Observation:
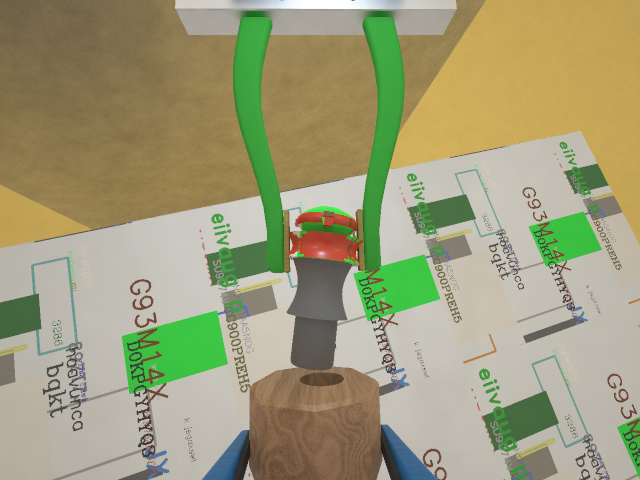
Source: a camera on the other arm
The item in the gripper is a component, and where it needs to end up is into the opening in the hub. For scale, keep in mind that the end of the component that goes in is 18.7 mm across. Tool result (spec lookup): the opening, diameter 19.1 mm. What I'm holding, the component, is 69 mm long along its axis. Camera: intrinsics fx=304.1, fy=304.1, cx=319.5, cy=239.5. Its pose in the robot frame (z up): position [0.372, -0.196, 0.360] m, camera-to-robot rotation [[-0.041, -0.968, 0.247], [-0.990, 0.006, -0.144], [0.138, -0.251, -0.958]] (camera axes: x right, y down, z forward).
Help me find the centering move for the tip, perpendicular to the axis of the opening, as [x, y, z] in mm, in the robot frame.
[0.0, -4.4, -0.2]

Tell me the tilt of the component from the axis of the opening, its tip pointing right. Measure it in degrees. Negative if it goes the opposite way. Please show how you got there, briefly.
Tip at (311, 364)
50 mm back along its center line: (324, 249)
If it were straight, that would be at (309, 248)
The difference has a component of 14.9 px right
At about 2.2 px/mm, that's 14.9 / 2.2 = 6.8 mm
Its tail end leans asin(6.8 / 50) = 8° that way, so its tip points left
Answer: -8

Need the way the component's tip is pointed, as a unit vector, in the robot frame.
[-0.98, 0.14, -0.12]

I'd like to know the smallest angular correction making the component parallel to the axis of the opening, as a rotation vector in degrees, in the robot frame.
[-1, 0, 8]

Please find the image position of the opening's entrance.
(321, 378)

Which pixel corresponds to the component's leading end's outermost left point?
(291, 361)

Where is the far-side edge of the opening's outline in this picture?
(321, 372)

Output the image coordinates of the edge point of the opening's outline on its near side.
(322, 386)

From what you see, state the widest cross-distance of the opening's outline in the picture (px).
44 px

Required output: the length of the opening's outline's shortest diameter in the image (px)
14 px

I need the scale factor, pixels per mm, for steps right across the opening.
2.3

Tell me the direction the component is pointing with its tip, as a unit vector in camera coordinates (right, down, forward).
[-0.11, 0.98, -0.15]

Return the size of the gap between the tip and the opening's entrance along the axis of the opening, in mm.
6.3 mm

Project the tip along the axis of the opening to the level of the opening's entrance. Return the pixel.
(311, 379)

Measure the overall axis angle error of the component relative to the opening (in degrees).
8°
